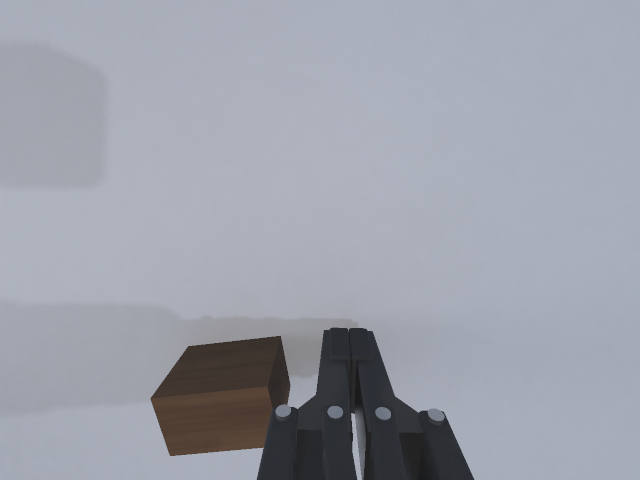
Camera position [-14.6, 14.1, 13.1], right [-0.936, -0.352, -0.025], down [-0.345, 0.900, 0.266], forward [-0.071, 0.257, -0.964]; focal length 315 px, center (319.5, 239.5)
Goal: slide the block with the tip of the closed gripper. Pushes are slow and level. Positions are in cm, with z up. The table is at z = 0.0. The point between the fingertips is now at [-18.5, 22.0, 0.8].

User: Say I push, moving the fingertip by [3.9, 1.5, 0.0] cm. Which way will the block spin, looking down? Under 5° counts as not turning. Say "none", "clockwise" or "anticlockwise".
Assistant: anticlockwise
